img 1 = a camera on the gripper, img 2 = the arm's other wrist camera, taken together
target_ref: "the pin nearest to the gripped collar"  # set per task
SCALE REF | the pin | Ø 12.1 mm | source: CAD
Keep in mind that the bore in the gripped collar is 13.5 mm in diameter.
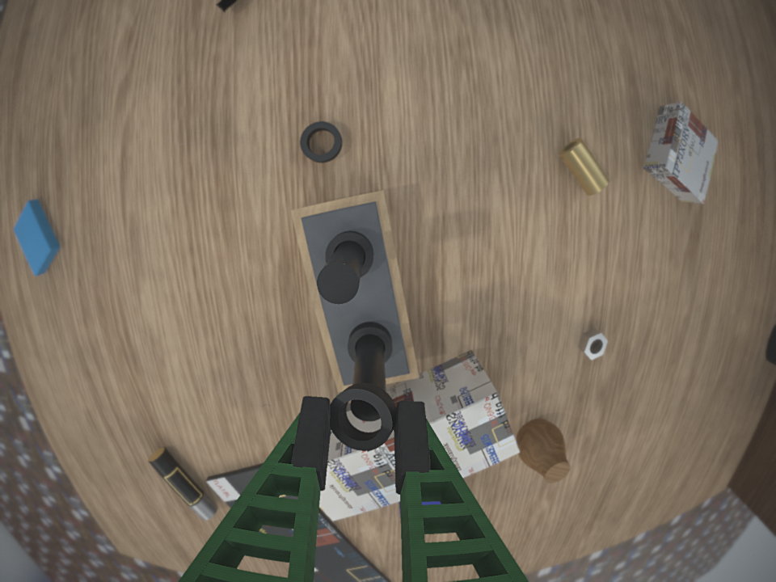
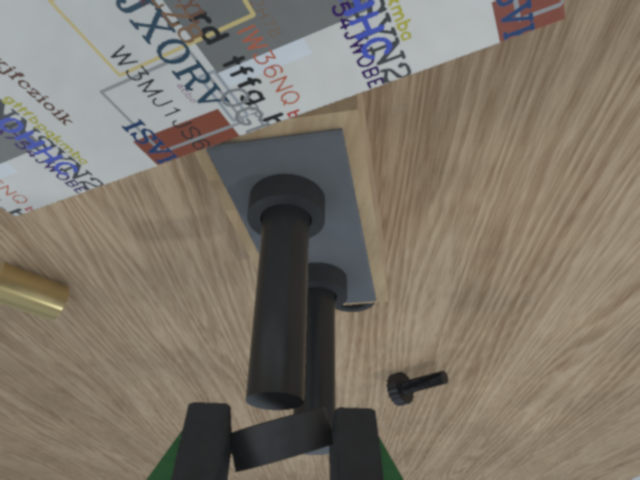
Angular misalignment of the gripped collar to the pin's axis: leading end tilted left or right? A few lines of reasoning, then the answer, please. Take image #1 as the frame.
Leading end at (366, 412)
10 mm back along its center line: (356, 424)
If it were straight, that would be at (365, 432)
The difference has a component of 9.7 px left
At about 3.44 px/mm, that's 9.7 / 3.44 = 2.8 mm
Its rear end leans asin(2.8 / 10) = 16° that way, so its leading end points right
Answer: right
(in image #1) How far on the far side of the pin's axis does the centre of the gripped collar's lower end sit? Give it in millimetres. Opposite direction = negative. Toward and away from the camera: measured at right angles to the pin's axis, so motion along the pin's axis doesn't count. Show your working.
Image #1: leading end at (366, 412), pin at (368, 406)
Image #2: leading end at (277, 420), pin at (274, 401)
Let g be the gap along the axis, d the offset away from image #1's camera, and s the offset to the right in image #1
s ≈ -0.8 mm
In image #1 it looks 2.0 mm out along the axis: 0.56 g + 0.83 d = 2.0
In image #2 it looks 3.6 mm out along the axis: 0.95 g - 0.3 d + 0.01 s = 3.6
Solving: g = 3.8 mm, d = -0.1 mm
Answer: -0.1
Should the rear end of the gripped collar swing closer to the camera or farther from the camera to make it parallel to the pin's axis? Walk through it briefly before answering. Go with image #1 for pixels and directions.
Leading end at (366, 412)
10 mm back along its center line: (356, 424)
If it were straight, that would be at (365, 432)
The difference has a component of 6.2 px closer to the camera
At about 2.67 px/mm, that's 6.2 / 2.67 = 2.3 mm
Its rear end leans asin(2.3 / 10) = 13° that way, so its leading end points farther from the camera
Answer: farther
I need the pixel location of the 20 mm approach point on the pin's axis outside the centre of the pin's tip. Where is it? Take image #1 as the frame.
(368, 446)
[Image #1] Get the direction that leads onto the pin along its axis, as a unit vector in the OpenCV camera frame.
[-0.04, -0.26, 0.97]
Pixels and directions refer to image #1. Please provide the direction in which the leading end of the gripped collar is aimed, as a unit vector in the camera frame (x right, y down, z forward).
[0.24, -0.01, 0.97]
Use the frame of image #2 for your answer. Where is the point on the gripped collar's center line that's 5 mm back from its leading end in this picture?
(283, 445)
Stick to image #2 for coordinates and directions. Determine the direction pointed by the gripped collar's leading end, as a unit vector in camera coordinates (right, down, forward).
[-0.26, -0.91, 0.33]
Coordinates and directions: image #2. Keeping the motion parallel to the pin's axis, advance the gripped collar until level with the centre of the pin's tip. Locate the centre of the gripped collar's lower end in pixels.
(278, 401)
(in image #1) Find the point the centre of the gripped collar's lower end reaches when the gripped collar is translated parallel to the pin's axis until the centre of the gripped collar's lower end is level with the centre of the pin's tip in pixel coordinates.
(366, 406)
